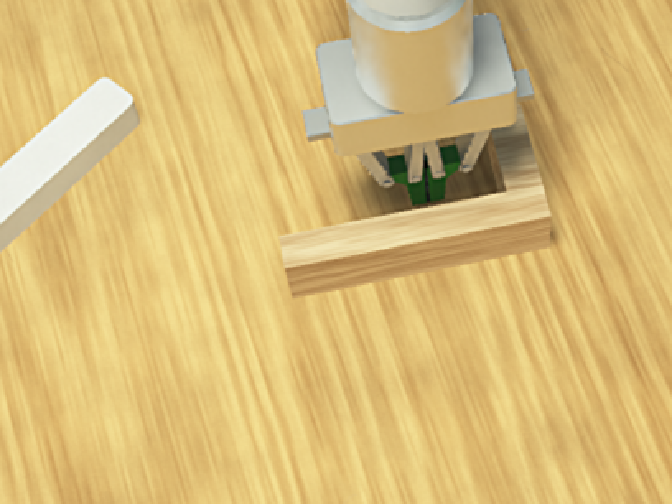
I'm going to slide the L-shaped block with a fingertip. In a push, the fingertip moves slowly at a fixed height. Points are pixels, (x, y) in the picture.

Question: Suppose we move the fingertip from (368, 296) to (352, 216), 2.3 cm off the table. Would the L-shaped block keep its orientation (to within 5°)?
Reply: No.
